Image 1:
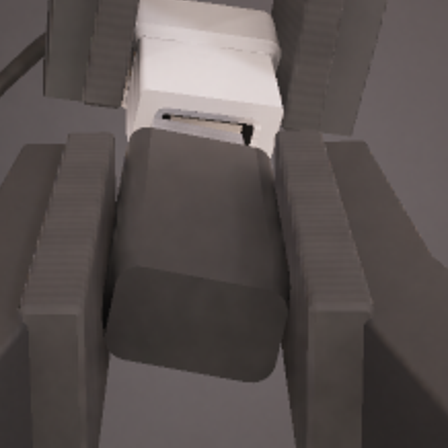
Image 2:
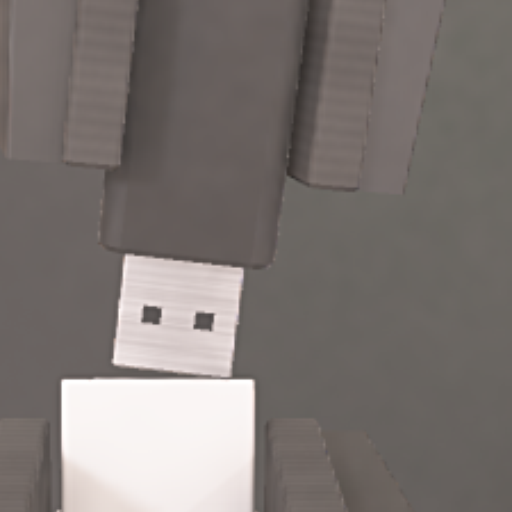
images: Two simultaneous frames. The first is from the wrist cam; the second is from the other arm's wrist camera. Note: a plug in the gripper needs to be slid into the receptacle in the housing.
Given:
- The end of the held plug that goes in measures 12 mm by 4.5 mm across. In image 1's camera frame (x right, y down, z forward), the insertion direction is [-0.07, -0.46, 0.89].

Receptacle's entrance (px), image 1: (205, 134)
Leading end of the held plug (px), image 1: (194, 140)
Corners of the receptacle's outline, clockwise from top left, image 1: (162, 112), (255, 124), (247, 155), (155, 143)
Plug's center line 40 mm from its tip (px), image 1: (195, 281)
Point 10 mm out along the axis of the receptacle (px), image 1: (211, 181)
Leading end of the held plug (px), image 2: (171, 367)
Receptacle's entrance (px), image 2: (157, 379)
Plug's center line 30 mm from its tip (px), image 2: (206, 73)
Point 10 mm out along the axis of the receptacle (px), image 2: (157, 281)
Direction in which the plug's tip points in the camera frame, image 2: [-0.11, 0.98, 0.18]
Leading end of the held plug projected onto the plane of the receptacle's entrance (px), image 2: (171, 379)
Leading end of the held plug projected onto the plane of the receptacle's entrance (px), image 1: (194, 135)
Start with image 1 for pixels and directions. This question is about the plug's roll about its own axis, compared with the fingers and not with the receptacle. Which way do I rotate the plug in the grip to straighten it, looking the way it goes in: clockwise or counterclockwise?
counterclockwise
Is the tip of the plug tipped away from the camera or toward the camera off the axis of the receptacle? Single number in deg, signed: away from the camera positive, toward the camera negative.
16
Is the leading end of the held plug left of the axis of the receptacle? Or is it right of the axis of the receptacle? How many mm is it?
Left, 1.5 mm
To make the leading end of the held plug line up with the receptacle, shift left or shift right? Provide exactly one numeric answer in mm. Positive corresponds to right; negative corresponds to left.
1.5
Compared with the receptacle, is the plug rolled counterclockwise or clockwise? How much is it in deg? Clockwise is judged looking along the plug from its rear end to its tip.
Clockwise, 1 deg
